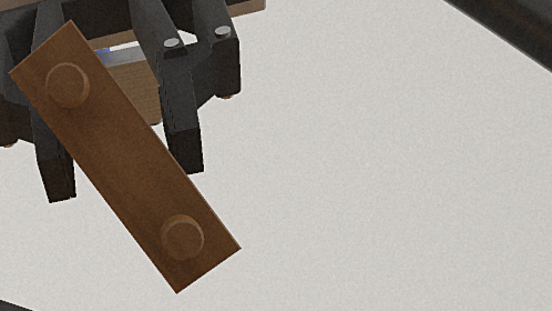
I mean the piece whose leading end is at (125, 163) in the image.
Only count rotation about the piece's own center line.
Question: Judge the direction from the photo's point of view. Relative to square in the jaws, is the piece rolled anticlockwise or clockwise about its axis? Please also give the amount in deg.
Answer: 26 deg anticlockwise
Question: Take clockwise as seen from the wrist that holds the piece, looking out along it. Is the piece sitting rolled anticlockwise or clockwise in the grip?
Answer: Clockwise
